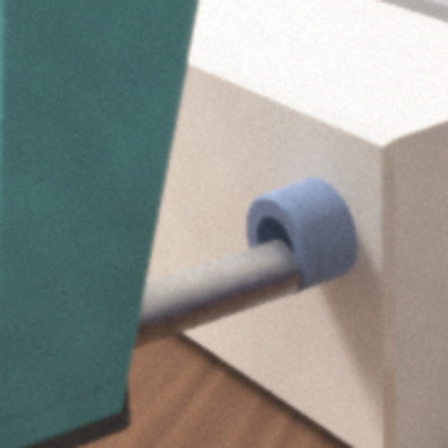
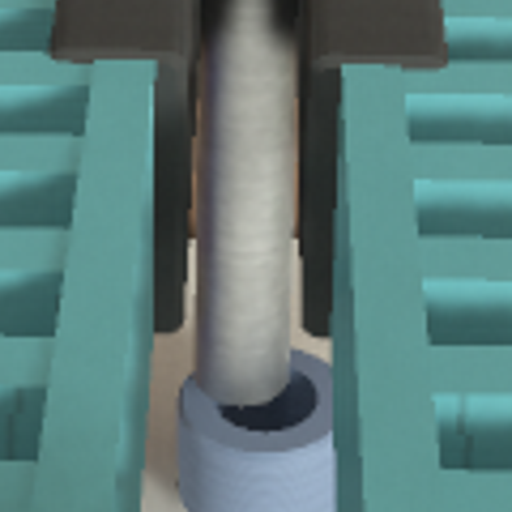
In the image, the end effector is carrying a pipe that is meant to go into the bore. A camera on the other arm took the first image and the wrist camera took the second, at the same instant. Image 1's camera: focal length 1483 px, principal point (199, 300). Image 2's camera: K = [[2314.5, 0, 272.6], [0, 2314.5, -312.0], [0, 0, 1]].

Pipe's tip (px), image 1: (282, 267)
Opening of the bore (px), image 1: (275, 245)
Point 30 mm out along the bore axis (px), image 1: (54, 328)
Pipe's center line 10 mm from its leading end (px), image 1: (212, 291)
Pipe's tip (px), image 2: (241, 374)
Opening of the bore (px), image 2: (265, 397)
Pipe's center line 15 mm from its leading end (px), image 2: (245, 198)
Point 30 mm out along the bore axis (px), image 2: (266, 21)
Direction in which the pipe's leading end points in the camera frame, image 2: [-0.02, 0.92, 0.40]
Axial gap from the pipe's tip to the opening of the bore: 0.3 mm
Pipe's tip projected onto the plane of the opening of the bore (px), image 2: (241, 377)
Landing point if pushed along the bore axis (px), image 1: (284, 266)
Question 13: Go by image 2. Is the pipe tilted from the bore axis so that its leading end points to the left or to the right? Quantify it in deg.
1 degree left
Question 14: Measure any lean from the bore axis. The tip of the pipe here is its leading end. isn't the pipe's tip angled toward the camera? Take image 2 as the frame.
no
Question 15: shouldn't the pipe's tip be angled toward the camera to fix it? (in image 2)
yes
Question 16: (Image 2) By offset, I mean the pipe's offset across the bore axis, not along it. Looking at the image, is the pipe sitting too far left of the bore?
Yes
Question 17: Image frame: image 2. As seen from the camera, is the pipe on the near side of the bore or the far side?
far
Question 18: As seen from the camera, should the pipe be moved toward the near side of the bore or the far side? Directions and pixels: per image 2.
near
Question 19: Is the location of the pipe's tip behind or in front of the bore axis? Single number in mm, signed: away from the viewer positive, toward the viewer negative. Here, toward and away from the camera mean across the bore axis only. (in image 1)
-0.3
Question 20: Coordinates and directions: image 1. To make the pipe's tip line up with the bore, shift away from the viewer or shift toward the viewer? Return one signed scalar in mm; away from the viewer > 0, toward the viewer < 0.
0.3
